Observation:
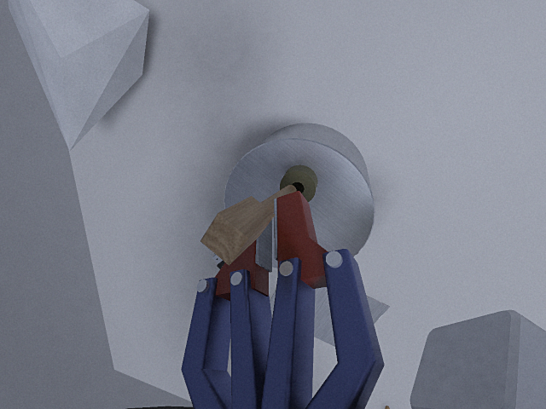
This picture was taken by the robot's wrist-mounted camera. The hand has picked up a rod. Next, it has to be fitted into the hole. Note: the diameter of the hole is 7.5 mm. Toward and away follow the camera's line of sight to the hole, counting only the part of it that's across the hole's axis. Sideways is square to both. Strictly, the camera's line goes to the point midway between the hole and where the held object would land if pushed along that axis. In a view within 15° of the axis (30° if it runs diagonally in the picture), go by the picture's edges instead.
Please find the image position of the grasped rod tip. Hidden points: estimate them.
(290, 190)

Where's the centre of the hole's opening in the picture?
(297, 188)

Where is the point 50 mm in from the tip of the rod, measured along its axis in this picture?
(256, 215)

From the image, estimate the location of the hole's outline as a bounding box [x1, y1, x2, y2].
[290, 182, 304, 194]

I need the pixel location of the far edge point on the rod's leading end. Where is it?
(288, 196)

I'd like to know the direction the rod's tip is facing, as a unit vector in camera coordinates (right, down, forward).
[0.30, -0.23, 0.93]

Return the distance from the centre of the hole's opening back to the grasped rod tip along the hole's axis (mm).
6.8 mm

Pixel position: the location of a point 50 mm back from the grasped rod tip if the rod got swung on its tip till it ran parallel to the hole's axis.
(264, 244)

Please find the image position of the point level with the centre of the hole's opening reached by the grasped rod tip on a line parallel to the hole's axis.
(292, 186)

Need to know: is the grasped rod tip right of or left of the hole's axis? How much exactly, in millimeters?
Left, 2.8 mm

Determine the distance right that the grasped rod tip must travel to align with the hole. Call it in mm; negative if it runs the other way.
2.8

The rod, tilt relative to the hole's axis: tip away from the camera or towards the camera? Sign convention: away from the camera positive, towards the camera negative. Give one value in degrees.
10

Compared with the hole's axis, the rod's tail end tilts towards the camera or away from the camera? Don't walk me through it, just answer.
Towards

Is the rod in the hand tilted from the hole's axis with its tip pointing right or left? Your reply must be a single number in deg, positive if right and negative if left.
8
